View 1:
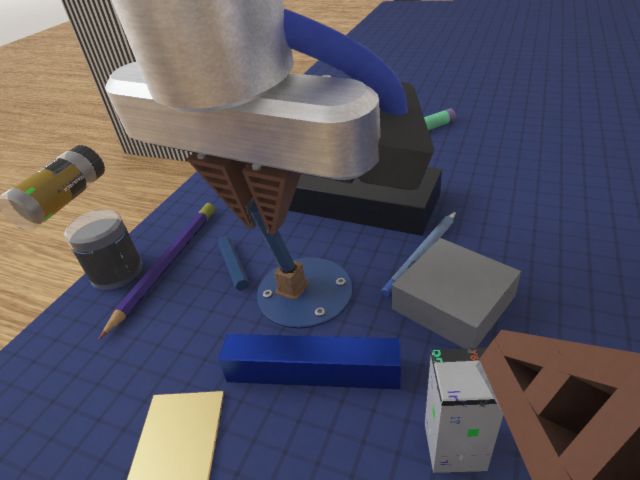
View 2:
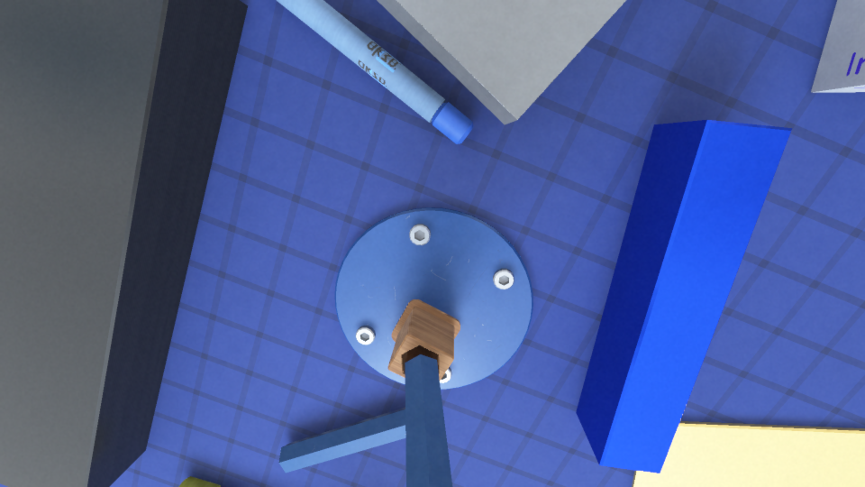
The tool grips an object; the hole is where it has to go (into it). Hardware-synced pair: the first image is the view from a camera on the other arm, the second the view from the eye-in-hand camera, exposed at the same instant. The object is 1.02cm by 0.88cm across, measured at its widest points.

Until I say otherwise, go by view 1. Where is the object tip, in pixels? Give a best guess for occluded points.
(287, 266)
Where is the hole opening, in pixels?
(288, 267)
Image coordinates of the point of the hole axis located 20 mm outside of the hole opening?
(283, 244)
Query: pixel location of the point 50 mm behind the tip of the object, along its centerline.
(260, 213)
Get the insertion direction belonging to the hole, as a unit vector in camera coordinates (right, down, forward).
[0.10, 0.77, 0.63]
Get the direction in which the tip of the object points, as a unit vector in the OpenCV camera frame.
[0.26, 0.65, 0.71]
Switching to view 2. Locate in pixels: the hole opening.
(420, 364)
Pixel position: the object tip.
(421, 367)
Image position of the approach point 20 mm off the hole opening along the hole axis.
(411, 418)
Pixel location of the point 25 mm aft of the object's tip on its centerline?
(427, 456)
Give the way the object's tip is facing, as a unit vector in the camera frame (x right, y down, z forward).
[-0.08, -0.44, 0.90]
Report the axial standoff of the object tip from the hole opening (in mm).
1.1 mm
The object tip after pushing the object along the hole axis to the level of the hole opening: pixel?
(421, 364)
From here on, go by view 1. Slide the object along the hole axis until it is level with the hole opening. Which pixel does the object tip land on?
(288, 268)
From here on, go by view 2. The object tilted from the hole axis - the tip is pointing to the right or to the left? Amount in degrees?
left, 9.7°
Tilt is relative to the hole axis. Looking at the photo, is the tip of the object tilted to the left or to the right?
To the left.
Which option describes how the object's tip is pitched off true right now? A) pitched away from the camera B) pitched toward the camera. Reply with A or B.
B
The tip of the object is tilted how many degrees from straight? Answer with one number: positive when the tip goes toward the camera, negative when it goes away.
+8.4°
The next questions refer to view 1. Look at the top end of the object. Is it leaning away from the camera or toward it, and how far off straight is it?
Toward the camera, 6.5 degrees
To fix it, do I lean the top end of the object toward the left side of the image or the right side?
Right side
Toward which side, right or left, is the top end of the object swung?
left
